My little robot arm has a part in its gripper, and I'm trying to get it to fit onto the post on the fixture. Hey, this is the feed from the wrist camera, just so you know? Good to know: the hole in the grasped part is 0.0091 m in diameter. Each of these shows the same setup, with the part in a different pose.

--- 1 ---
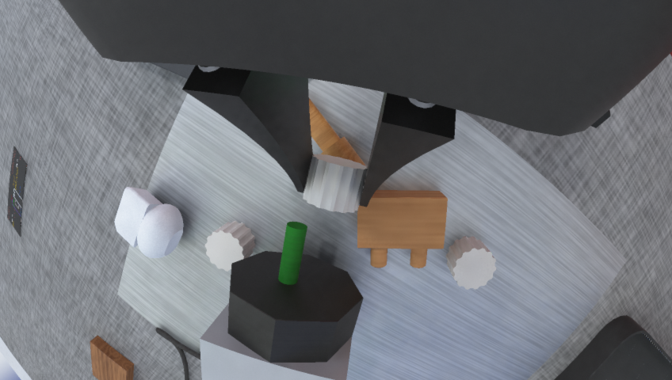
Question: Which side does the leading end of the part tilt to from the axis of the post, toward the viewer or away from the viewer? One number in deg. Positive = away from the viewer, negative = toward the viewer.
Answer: +1
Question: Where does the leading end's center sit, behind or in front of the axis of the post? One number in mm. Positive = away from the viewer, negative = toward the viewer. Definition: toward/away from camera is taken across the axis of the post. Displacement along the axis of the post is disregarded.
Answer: +4.8
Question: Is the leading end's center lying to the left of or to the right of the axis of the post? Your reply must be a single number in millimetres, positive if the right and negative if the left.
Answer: +12.0
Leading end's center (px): [330, 202]

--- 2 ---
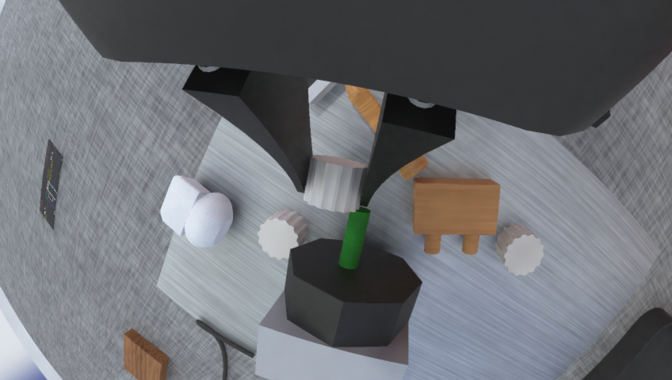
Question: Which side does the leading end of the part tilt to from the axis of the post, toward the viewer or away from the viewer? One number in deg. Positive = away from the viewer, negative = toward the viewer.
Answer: 0
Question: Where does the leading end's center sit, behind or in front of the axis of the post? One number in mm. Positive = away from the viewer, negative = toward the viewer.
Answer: +0.1
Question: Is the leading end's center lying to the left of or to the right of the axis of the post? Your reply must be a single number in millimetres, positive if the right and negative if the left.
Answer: -12.8
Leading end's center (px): [331, 202]

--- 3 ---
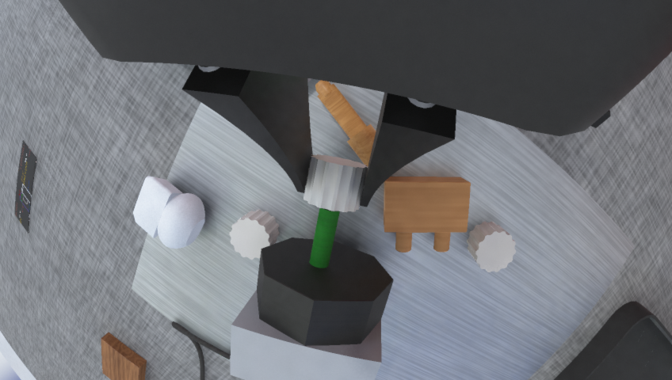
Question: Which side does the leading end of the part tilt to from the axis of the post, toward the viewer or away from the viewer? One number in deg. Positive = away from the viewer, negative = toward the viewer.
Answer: 0
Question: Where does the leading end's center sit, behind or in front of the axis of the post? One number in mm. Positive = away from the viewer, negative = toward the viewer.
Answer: 0.0
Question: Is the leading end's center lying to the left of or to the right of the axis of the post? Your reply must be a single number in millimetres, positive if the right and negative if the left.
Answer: 0.0
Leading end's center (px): [331, 202]

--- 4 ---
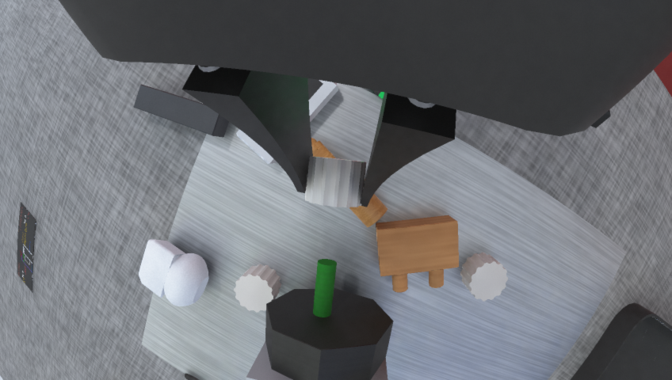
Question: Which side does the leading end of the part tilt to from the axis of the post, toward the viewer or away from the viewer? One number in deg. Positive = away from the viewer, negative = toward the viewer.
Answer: 0
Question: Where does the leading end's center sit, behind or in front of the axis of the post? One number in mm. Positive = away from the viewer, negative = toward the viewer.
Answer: -4.8
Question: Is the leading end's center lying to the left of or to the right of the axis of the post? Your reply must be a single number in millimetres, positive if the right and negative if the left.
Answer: -0.1
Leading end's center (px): [333, 202]
